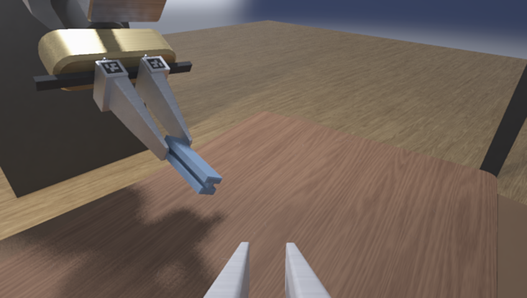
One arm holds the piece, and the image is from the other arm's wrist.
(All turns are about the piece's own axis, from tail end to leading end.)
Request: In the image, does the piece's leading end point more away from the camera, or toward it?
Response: toward

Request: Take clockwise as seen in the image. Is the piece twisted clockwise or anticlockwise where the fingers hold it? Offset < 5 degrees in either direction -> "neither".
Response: clockwise
